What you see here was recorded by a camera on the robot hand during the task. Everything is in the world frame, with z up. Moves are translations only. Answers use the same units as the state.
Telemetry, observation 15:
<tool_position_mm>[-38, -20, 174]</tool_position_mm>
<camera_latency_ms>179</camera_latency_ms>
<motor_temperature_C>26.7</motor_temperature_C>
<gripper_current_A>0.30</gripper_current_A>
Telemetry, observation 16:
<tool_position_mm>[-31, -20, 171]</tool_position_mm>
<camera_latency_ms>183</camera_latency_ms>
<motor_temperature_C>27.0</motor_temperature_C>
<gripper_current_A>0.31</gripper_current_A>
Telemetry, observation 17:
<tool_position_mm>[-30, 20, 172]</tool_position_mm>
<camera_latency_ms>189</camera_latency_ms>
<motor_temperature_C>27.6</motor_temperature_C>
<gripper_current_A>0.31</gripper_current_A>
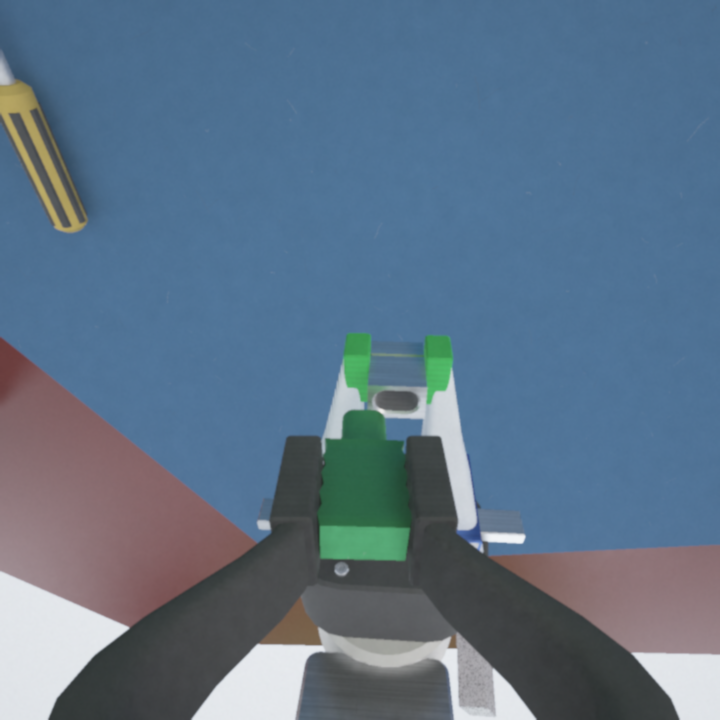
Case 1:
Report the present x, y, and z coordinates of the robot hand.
[-30, 20, 172]
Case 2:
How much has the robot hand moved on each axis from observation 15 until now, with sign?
[8, 40, -2]
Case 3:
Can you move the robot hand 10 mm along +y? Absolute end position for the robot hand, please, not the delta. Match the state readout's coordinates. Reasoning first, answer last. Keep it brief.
Now at [-30, 20, 172]
Move by [0, 10, 0]
x: -30 + 0 = -30
y: 20 + 10 = 30
z: 172 + 0 = 172
So: [-30, 30, 172]
